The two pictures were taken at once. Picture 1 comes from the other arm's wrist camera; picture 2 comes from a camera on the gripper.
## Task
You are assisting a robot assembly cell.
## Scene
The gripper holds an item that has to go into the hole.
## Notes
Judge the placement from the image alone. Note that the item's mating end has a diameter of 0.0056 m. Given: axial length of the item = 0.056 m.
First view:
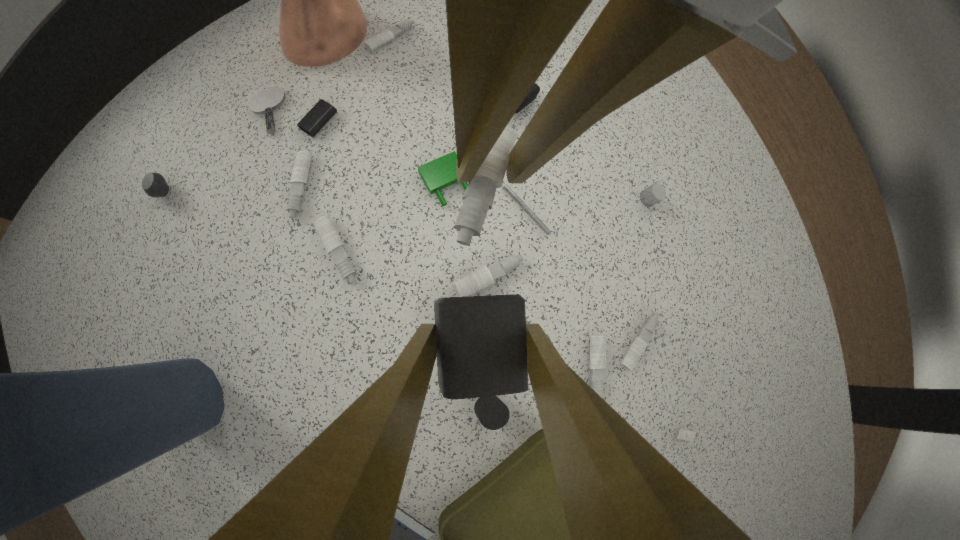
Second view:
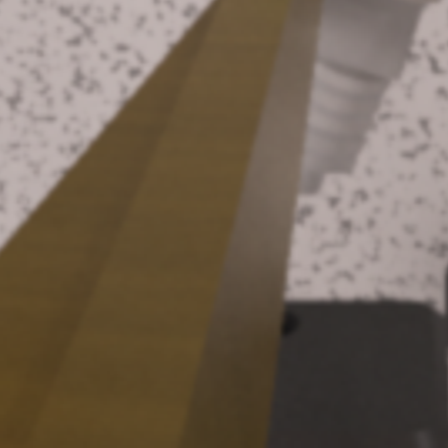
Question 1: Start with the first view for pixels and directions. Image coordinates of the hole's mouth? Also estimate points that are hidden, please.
(456,297)
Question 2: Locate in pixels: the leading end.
(462,243)
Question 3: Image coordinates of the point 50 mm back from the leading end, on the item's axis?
(499,139)
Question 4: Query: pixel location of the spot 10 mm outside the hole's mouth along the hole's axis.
(455,271)
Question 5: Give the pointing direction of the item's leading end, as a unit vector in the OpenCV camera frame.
[-0.30, 0.94, -0.17]
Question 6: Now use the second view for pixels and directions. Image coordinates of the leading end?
(297,183)
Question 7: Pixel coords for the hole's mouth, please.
(276,323)
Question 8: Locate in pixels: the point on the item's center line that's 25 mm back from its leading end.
(369,5)
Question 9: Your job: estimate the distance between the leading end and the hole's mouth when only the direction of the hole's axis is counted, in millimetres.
21 mm
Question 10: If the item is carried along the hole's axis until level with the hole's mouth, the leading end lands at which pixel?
(305,320)
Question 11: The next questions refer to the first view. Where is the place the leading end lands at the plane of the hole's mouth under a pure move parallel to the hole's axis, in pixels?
(465,297)
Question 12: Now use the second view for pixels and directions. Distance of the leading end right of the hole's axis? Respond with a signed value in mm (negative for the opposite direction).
4
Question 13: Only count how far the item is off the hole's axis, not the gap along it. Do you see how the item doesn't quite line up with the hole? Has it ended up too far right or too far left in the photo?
It's ended up too far right.
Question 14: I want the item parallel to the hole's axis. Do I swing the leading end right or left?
right
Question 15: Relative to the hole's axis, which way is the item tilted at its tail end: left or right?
right
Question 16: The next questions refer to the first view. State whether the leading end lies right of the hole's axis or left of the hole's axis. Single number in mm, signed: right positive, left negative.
3
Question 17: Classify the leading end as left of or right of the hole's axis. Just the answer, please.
right
